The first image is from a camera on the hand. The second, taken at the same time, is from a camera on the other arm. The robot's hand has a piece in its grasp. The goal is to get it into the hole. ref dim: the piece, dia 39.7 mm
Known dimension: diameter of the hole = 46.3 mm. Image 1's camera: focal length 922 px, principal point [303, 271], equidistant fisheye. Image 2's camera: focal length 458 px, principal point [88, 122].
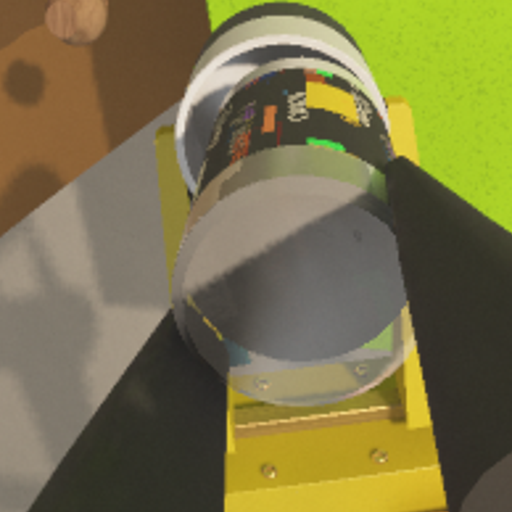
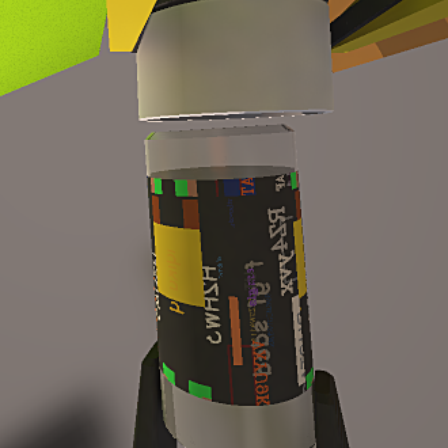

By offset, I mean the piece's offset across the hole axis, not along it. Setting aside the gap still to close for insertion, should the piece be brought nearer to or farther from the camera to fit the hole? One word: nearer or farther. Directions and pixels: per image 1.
farther
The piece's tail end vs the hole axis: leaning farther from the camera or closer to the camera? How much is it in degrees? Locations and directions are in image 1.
0°
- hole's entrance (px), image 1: [282, 141]
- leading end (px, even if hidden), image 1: [299, 139]
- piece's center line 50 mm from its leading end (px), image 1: [300, 225]
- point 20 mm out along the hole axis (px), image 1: [283, 169]
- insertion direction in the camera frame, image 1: [-0.03, -0.43, 0.90]
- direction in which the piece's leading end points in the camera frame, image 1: [-0.01, -0.44, 0.90]
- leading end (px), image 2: [216, 128]
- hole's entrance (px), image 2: [230, 117]
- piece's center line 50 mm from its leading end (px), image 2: [229, 311]
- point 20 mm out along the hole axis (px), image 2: [233, 189]
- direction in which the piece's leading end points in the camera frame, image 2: [-0.06, -1.00, 0.03]
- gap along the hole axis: 3 mm
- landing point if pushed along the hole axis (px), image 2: [215, 117]
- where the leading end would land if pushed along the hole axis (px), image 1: [299, 135]
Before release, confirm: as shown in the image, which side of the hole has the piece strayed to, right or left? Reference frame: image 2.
Left
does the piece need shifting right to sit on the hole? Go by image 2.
yes
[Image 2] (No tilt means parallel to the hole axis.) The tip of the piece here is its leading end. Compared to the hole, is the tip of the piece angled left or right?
Left.
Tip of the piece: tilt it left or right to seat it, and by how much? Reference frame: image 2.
Right by 2°
